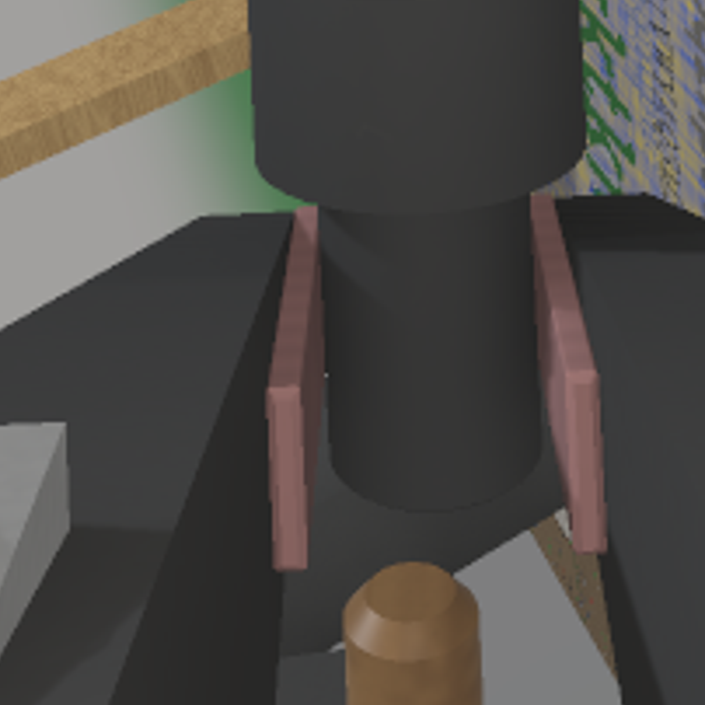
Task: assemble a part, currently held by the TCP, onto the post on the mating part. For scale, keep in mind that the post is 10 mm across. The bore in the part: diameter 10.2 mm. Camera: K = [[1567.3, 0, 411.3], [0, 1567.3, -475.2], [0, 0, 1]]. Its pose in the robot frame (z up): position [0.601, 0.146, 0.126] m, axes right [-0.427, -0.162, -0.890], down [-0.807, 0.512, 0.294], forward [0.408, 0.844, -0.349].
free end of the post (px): [410, 591]
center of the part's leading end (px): [436, 448]
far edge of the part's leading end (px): [432, 391]
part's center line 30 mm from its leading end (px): [415, 31]
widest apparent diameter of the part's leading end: 213 px
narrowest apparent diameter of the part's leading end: 123 px
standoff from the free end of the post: 11.3 mm
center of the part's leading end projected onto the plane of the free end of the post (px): [443, 607]
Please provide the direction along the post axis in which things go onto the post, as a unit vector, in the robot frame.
[-0.84, 0.48, 0.26]
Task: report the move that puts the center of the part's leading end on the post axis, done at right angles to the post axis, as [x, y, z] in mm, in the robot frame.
[1.7, 2.1, 1.5]
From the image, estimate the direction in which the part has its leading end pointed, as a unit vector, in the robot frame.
[-0.83, 0.49, 0.25]
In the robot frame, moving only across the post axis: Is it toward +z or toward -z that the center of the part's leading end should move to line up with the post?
+z
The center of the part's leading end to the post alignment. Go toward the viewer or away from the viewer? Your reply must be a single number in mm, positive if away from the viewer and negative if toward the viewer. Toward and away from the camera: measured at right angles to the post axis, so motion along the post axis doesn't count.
2.0
